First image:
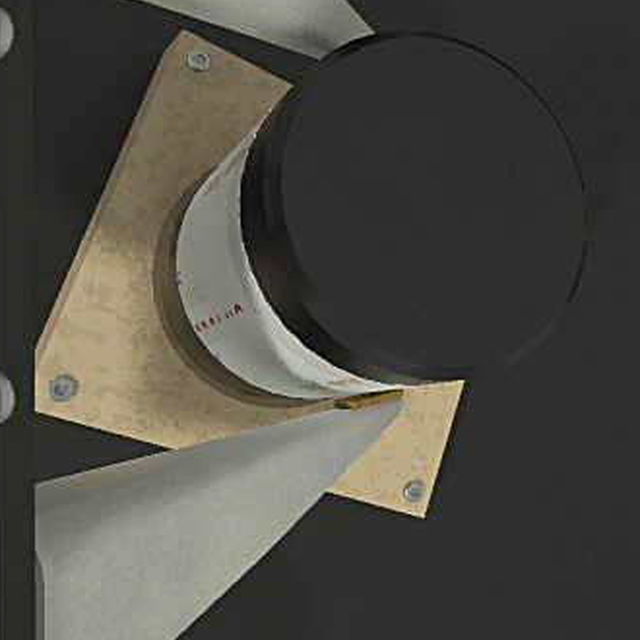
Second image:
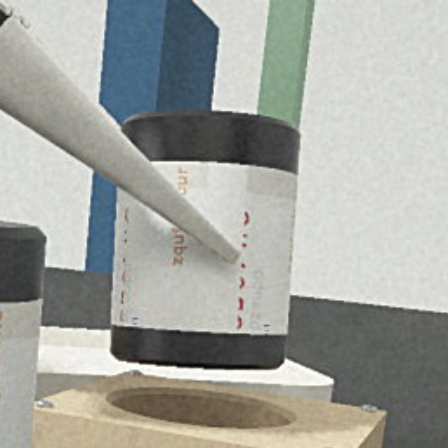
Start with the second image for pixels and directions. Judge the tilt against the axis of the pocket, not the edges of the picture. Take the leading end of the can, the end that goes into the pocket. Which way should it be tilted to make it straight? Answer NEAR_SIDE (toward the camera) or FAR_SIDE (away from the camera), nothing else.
FAR_SIDE
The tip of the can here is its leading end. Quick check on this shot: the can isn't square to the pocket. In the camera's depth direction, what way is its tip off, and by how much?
Toward the camera, 5°
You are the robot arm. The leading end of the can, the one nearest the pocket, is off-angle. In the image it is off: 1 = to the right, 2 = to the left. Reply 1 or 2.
1
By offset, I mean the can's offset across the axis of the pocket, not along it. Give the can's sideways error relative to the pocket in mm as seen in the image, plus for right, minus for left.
-2.9 mm
